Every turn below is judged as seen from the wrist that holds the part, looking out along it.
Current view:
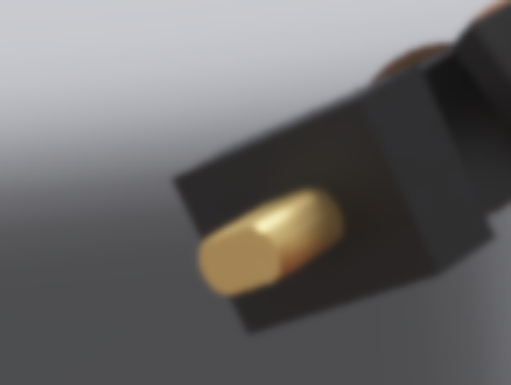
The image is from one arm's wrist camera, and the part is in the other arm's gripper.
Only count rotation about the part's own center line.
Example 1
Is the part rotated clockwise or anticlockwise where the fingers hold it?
anticlockwise

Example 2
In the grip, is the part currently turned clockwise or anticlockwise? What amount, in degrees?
18 degrees anticlockwise
